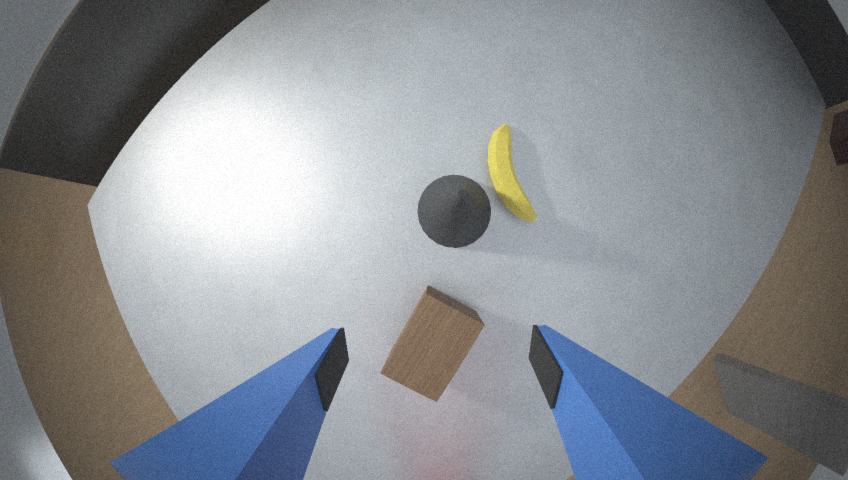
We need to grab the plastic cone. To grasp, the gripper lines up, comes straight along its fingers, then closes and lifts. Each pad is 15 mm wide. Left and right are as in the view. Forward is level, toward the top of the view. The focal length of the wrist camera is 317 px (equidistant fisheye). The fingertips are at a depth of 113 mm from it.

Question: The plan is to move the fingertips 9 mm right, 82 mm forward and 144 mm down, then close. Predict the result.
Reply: It's held firmly, and lifts cleanly.

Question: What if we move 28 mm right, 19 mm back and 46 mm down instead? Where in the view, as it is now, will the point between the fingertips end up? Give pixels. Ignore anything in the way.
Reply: [491, 353]

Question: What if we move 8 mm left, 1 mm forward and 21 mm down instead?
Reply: [419, 329]
